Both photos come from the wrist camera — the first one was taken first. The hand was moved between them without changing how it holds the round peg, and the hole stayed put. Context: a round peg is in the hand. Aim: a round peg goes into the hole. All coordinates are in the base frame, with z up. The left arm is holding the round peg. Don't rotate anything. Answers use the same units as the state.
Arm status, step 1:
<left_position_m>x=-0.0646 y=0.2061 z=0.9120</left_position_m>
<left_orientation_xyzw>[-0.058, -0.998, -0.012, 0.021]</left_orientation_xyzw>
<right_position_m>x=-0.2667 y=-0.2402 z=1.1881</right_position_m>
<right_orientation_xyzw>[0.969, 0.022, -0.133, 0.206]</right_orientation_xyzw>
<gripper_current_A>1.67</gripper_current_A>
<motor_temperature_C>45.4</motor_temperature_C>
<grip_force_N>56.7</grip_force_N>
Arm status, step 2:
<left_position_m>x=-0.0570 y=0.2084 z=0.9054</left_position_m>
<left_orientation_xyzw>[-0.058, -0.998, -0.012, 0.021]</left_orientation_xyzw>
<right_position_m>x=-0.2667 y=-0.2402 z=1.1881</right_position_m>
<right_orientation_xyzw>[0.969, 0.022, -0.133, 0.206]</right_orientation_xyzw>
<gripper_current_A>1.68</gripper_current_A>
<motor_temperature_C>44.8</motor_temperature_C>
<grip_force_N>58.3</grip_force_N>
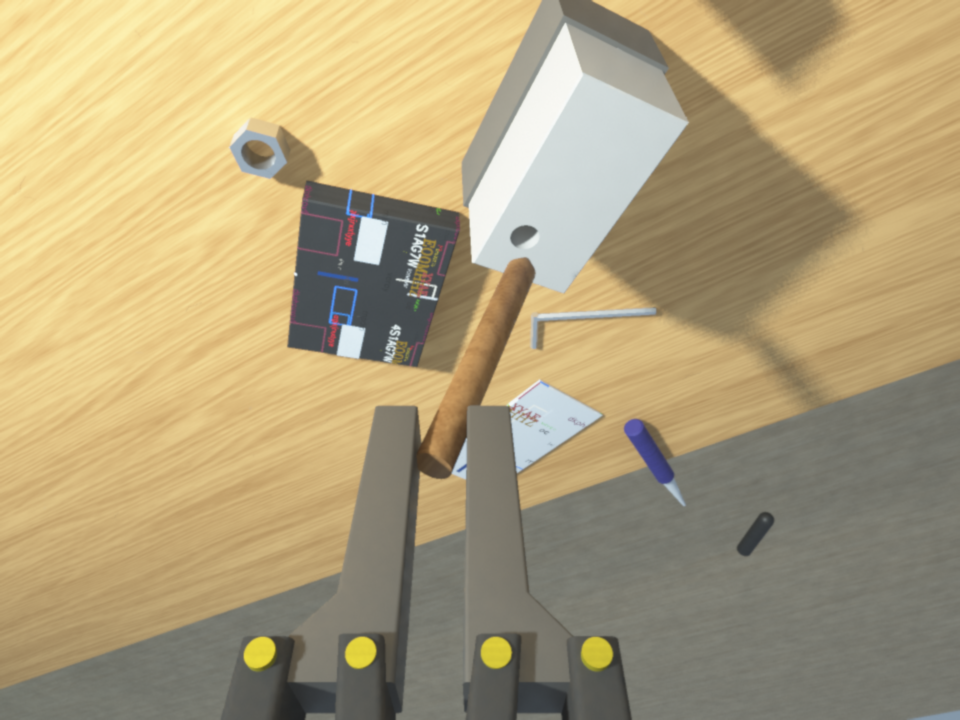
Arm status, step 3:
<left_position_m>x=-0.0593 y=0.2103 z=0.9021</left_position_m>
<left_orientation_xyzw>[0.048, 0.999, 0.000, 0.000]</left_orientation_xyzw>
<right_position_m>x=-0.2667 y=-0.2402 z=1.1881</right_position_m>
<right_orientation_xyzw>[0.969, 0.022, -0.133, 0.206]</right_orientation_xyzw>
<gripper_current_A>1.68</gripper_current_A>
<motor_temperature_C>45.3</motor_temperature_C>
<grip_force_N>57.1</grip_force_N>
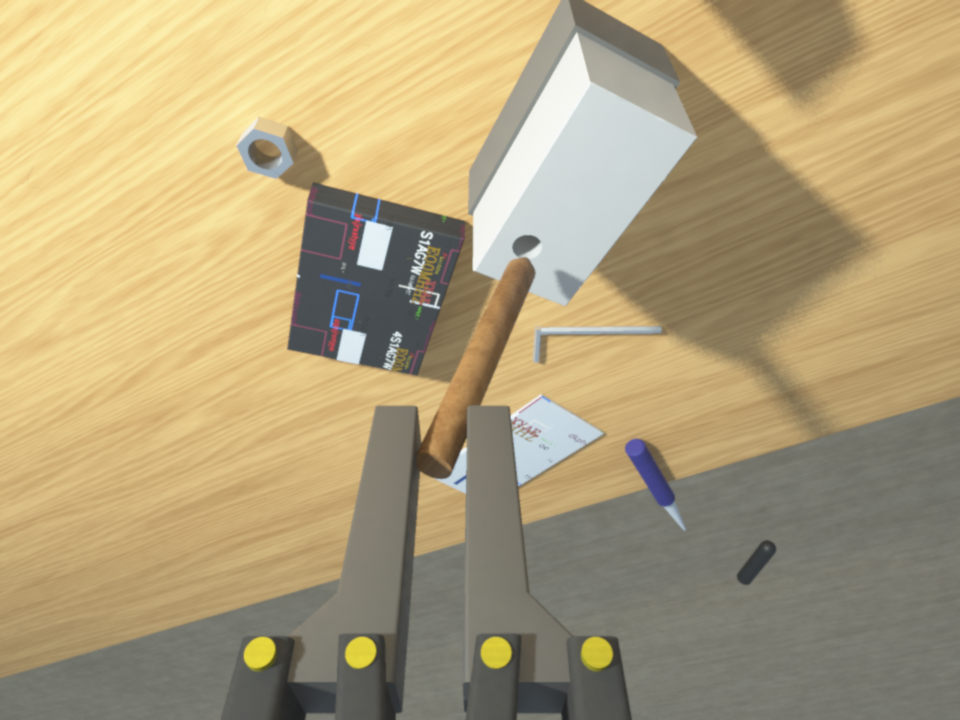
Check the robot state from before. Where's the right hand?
x=-0.2667 y=-0.2402 z=1.1881
